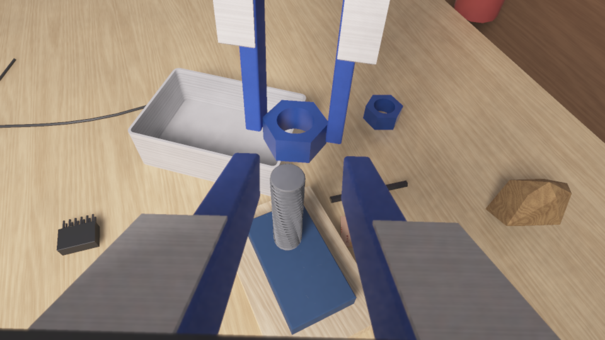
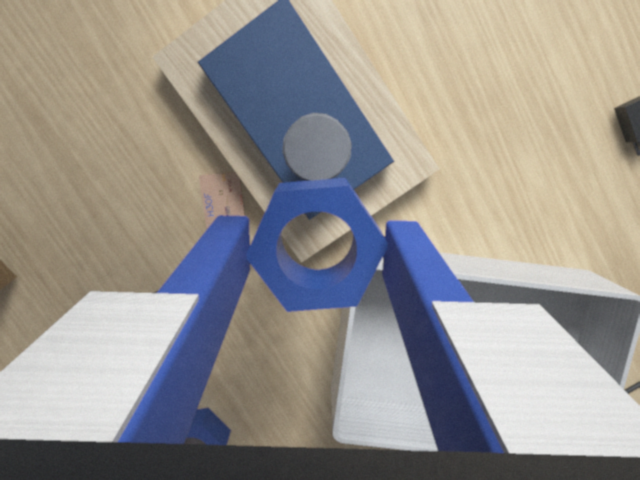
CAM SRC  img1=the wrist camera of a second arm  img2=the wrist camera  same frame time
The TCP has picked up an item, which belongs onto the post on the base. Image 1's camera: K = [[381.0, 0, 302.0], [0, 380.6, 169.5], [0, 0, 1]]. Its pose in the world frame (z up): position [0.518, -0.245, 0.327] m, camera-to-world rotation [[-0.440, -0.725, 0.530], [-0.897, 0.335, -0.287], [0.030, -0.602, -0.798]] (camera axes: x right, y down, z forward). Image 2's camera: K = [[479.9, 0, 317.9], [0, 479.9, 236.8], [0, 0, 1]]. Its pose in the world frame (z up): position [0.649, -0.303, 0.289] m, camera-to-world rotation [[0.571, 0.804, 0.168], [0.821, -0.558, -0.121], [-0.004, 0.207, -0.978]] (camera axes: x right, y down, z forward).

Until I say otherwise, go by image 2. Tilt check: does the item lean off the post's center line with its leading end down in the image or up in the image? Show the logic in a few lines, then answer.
Leading end at (317, 235)
20 mm back along its center line: (316, 250)
If it were straight, that would be at (316, 248)
The difference has a component of 2.1 px down in the image
At about 3.17 px/mm, that's 2.1 / 3.17 = 0.7 mm
Its tail end leans asin(0.7 / 20) = 2° that way, so its leading end points up in the image
Answer: Up
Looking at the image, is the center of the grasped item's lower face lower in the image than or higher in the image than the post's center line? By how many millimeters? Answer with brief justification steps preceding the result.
Leading end at (317, 235), post at (317, 148)
Gap along the axis ≈ 2.2 mm
Pushed straight on, it lands at (317, 234)
Its miss has a component of 85.2 px down in the image
Scale that way ≈ 2.88 px/mm
Offset = 85.2 / 2.88 = 29.6 mm
Answer: Lower, 29.6 mm
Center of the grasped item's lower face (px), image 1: (294, 141)
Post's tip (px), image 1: (287, 176)
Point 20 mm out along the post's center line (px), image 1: (287, 157)
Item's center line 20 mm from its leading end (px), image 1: (295, 120)
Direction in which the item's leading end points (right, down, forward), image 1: [-0.04, 0.63, 0.78]
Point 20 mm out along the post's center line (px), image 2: (316, 150)
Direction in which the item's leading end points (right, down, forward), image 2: [0.00, -0.24, 0.97]
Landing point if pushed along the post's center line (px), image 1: (294, 143)
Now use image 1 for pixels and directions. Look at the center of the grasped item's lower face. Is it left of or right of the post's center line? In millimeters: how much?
Right, 4.7 mm
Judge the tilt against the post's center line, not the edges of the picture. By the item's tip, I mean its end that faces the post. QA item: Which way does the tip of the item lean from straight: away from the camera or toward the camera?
The tip leans 2° toward the camera.
